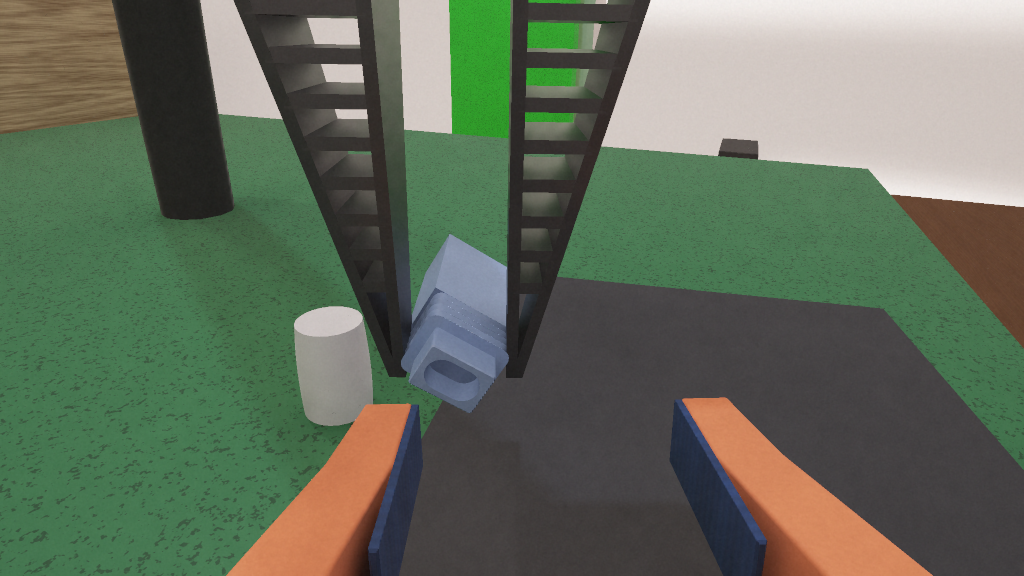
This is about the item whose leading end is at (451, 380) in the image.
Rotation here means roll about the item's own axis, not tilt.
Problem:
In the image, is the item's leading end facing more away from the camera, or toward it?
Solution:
toward

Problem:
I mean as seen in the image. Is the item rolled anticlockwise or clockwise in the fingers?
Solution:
clockwise
